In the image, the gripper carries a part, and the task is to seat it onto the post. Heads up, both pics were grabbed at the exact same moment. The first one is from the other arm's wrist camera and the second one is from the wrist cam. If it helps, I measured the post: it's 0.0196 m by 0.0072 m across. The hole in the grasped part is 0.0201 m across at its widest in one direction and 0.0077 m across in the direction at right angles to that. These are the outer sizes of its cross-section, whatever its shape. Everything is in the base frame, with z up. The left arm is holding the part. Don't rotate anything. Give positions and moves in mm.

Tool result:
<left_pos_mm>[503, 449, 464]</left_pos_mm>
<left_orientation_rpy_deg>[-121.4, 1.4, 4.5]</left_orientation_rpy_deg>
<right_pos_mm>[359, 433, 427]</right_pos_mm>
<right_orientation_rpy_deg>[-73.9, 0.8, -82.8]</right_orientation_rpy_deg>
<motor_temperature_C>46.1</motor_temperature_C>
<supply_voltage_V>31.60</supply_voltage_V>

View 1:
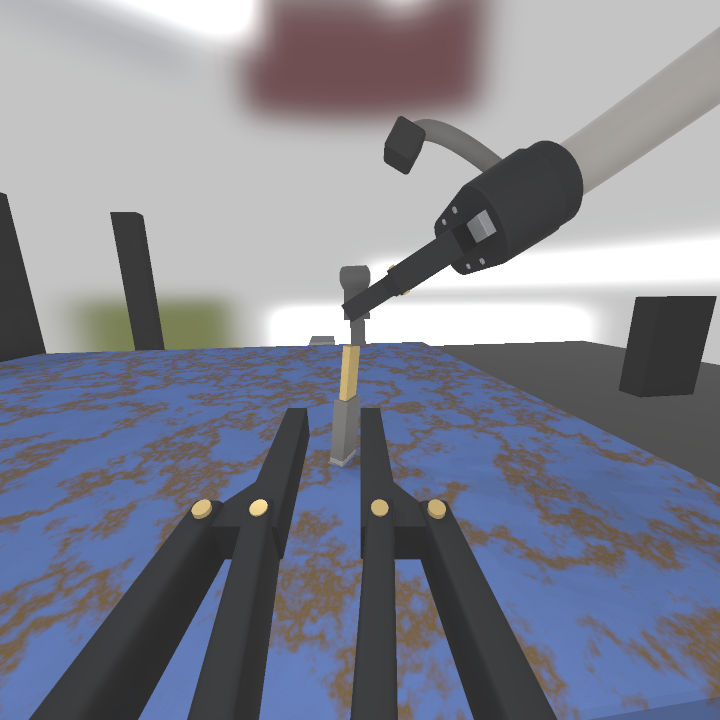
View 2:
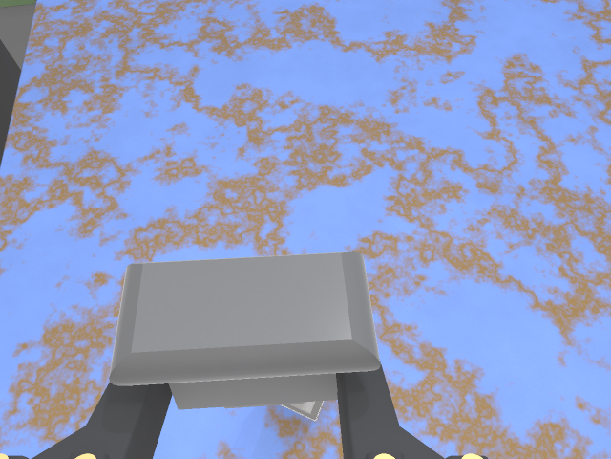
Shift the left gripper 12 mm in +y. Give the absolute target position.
[503, 461, 464]
